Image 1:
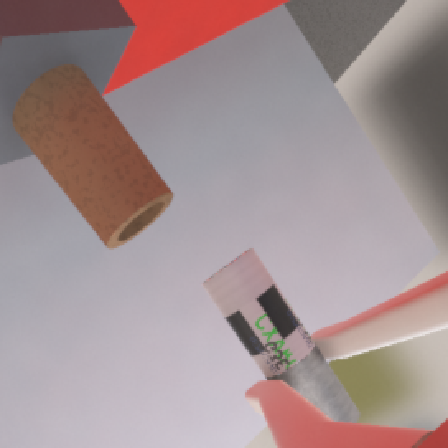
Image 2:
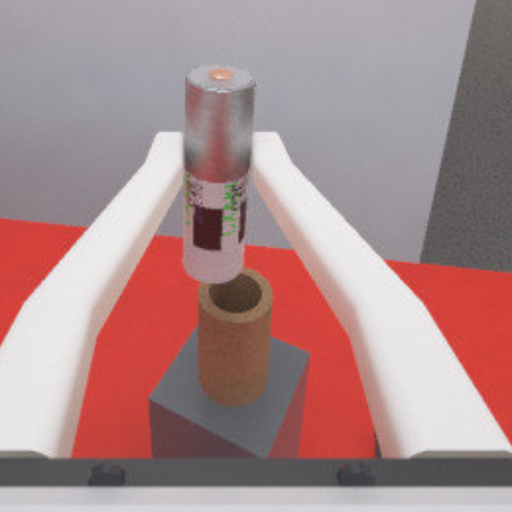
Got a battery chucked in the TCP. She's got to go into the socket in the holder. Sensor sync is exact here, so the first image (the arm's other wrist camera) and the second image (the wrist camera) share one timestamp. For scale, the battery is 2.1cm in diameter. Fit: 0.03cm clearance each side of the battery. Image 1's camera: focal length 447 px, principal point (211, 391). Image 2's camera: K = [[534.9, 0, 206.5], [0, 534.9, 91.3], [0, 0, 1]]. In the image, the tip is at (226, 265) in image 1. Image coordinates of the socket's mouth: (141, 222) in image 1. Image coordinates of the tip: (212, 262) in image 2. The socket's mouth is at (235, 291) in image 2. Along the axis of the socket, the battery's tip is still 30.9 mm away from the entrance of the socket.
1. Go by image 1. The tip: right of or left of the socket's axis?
right
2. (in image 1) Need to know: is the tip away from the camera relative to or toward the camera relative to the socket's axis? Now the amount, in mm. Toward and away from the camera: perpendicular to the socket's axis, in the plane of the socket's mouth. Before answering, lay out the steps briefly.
Image 1: tip at (226, 265), socket at (141, 222)
Image 2: tip at (212, 262), socket at (235, 291)
Let g be the gap along the axis, d the offset away from image 1's camera, and s the offset to the right in image 1
s ≈ 14.7 mm
In image 1 it looks 27.6 mm out along the axis: 0.98 g + 0.2 d - 0.01 s = 27.6
In image 2 it looks 9.1 mm out along the axis: 0.7 g + 0.65 d - 0.29 s = 9.1
Solving: g = 30.9 mm, d = -12.7 mm
Answer: toward, 12.7 mm
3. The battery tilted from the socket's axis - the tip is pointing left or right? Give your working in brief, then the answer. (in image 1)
Tip at (226, 265)
50 mm back along its center line: (305, 383)
If it were straight, that would be at (310, 381)
The difference has a component of 5.8 px left
At about 2.84 px/mm, that's 5.8 / 2.84 = 2.0 mm
Its back end leans asin(2.0 / 50) = 2° that way, so its tip points right
Answer: right
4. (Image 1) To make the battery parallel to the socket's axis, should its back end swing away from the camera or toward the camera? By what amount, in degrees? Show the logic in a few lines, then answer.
If it were straight, the battery would be seen about 89° from end-on
It's seen about 90° from end-on
Its back end leans 90 - 89 = 1° away from the camera, so its tip points toward the camera
Answer: toward, 1°
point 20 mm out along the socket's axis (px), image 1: (175, 268)
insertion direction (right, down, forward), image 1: [-0.61, -0.77, -0.17]
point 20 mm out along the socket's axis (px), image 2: (236, 253)
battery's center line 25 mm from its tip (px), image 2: (215, 202)
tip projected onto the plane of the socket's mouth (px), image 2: (212, 326)
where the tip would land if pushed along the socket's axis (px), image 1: (169, 187)
